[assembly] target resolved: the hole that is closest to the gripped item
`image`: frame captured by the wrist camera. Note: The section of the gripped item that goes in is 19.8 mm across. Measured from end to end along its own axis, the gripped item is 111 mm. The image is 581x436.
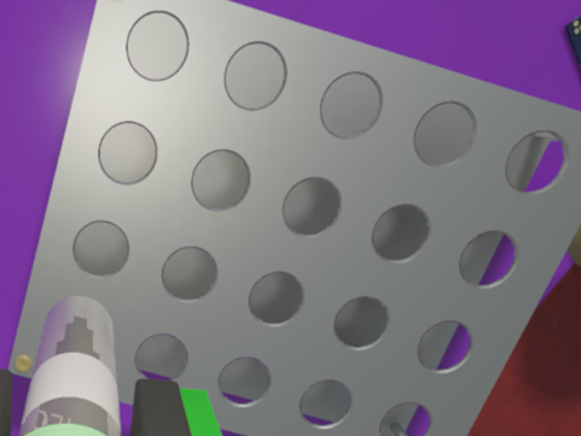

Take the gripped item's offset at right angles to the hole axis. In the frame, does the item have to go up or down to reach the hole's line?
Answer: It has to go up in the frame.
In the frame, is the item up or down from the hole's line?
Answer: It's down from the line in the frame.
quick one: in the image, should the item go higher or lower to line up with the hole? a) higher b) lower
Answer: a
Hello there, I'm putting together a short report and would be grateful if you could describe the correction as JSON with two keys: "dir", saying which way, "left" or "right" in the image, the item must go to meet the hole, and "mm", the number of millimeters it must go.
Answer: {"dir": "right", "mm": 6}
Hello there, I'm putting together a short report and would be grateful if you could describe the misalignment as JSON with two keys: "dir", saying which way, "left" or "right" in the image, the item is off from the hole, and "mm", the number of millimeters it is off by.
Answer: {"dir": "left", "mm": 6}
